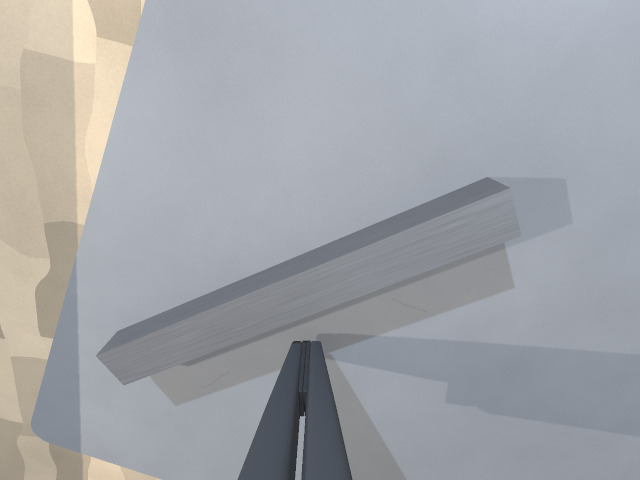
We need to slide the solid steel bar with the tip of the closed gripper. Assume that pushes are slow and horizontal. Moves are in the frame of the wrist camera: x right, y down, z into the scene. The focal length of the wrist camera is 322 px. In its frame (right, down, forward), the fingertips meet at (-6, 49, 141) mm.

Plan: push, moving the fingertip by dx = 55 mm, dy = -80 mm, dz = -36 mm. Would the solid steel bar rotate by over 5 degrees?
Yes.

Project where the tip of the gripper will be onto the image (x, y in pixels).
(471, 145)

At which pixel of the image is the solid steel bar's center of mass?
(289, 290)

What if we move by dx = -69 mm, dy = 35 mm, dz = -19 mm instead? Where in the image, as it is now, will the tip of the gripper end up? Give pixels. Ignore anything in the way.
(124, 460)
